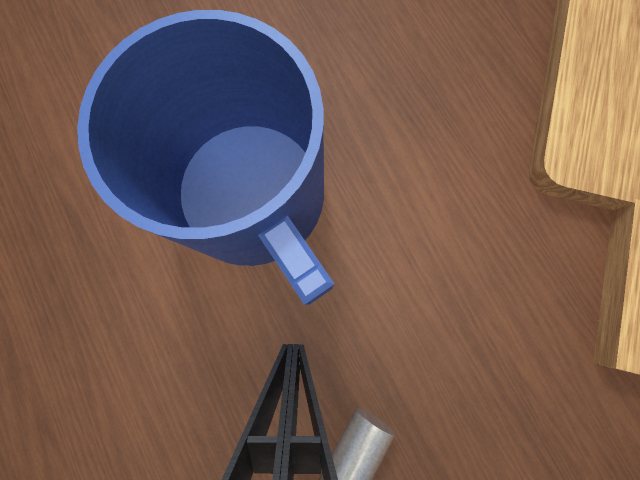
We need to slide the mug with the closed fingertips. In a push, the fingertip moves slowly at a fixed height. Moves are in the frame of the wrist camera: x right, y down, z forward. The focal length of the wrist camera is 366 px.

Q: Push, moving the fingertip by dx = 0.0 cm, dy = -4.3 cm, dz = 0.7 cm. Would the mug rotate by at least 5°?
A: Yes.

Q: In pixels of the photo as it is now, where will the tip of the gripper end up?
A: (294, 223)

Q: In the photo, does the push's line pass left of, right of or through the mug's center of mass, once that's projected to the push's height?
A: Right of it
